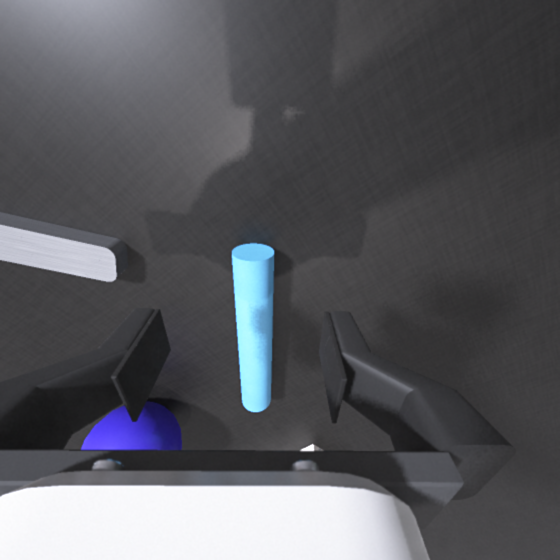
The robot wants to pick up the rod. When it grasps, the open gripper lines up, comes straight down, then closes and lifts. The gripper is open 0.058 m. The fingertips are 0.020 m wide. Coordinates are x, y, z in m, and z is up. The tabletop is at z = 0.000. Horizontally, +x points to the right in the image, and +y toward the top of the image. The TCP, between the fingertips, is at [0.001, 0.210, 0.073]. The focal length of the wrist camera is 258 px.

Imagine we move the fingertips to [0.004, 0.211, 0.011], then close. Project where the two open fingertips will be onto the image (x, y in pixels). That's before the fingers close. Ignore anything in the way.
[209, 254] and [310, 256]

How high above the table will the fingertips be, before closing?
0.011 m

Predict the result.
It's held firmly, and lifts cleanly.
